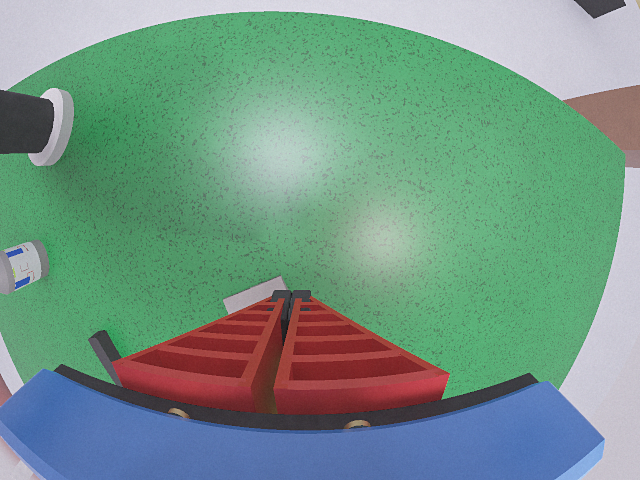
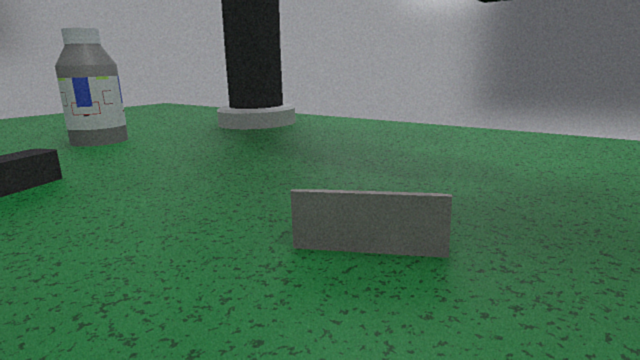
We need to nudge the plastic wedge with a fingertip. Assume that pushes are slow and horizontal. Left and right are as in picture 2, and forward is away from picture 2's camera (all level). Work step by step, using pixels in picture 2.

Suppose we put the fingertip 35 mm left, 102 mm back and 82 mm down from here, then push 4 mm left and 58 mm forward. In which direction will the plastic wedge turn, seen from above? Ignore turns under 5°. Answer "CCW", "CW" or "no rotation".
Center of mass: (373, 209)
Path: (498, 283) to (427, 209)
Looking along the push, its line passes 20 mm right of the center of mass.
Pushing on the right turns it counterclockwise.
Answer: CCW
